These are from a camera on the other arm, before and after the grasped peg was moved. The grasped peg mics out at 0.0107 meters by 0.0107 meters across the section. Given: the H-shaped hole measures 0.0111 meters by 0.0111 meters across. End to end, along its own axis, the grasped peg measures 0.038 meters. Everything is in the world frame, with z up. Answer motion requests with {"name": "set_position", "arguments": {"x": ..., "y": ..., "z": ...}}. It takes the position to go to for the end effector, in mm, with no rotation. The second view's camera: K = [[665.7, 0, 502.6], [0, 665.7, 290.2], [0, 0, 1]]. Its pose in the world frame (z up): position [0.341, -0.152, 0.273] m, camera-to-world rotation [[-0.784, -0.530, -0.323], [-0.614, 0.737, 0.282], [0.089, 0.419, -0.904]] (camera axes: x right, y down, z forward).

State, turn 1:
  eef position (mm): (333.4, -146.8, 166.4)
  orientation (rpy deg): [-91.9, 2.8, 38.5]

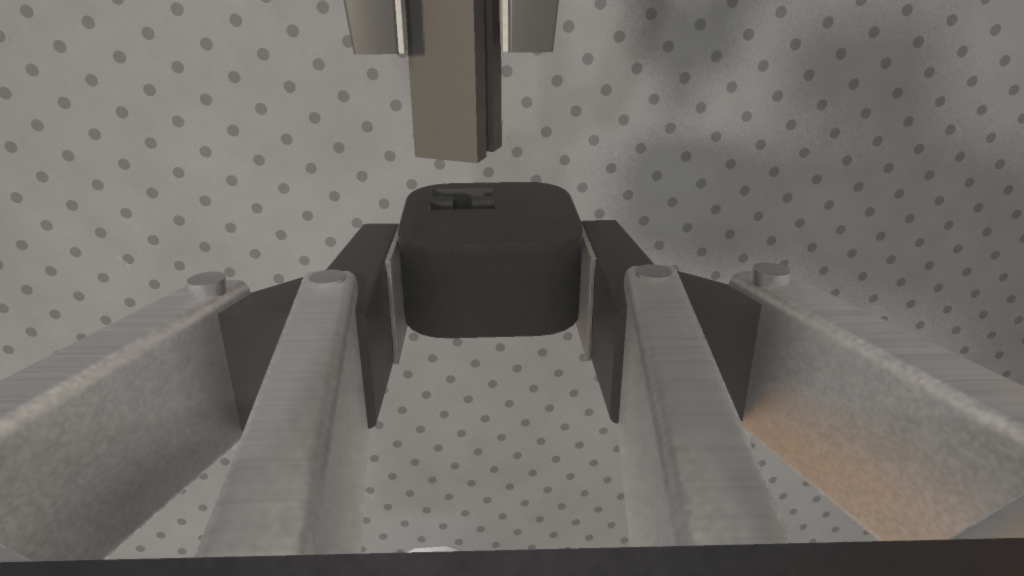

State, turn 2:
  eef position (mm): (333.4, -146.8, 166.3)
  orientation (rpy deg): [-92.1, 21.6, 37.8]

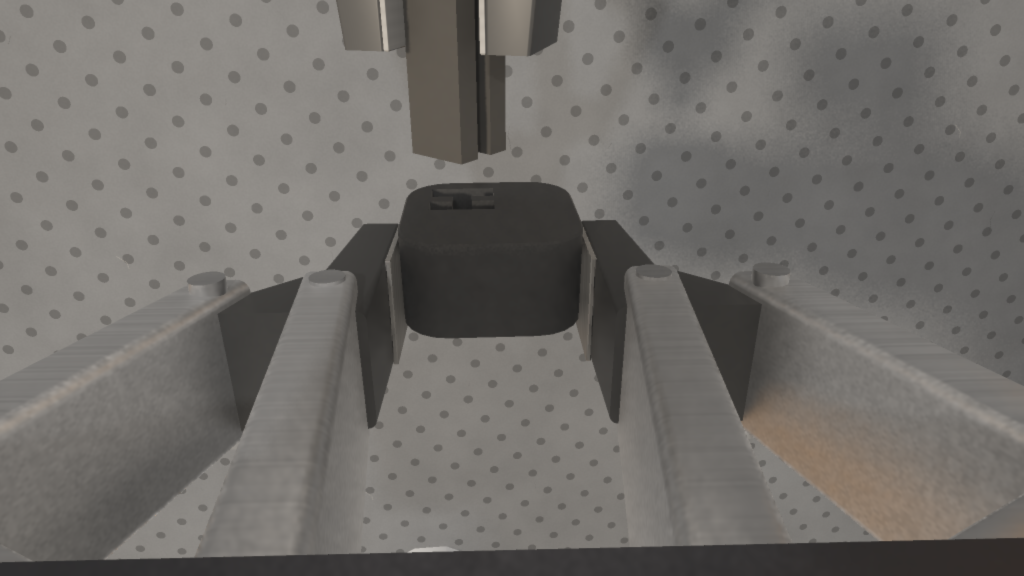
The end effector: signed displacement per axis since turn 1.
(0.0, 0.0, -0.1)
